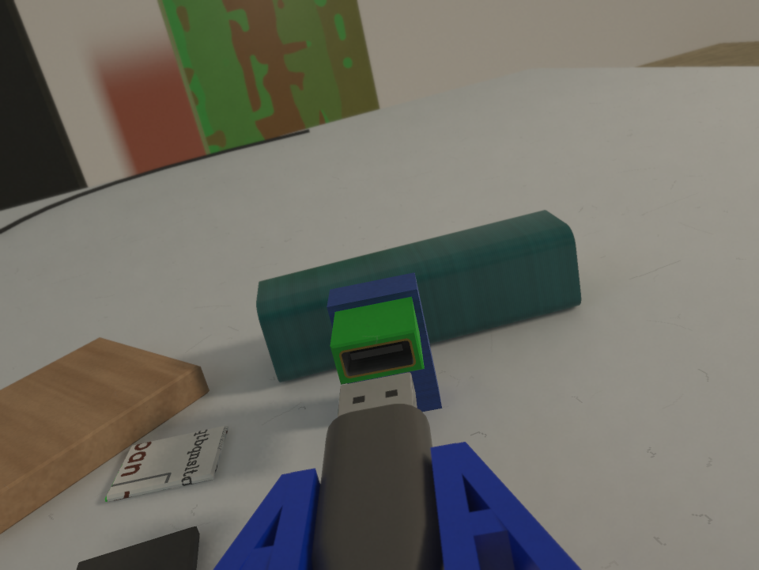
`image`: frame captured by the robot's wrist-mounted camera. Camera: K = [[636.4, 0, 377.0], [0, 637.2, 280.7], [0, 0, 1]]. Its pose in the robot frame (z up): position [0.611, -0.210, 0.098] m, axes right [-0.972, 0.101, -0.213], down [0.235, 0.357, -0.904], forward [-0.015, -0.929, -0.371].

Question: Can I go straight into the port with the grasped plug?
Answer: Yes. It's lined up and straight, so guide it straight in.
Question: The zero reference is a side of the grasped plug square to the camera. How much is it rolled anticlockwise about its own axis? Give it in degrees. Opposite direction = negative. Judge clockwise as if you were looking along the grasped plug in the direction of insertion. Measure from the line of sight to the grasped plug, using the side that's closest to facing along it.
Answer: +12.0
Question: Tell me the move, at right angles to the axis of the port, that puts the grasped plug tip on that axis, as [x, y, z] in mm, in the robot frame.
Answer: [0.0, 0.0, 0.3]
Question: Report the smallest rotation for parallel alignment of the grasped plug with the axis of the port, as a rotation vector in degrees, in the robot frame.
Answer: [0, 0, 0]
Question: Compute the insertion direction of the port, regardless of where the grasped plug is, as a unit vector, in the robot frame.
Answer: [-0.10, -0.99, 0.00]
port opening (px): (377, 358)
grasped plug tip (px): (378, 389)
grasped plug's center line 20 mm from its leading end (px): (378, 467)
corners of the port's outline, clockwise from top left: (340, 353), (408, 339), (414, 364), (347, 376)
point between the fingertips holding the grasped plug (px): (377, 476)
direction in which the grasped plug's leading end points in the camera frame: [0.00, -0.38, 0.93]
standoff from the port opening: 1.00 cm
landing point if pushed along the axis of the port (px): (377, 359)
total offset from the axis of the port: 0.03 cm
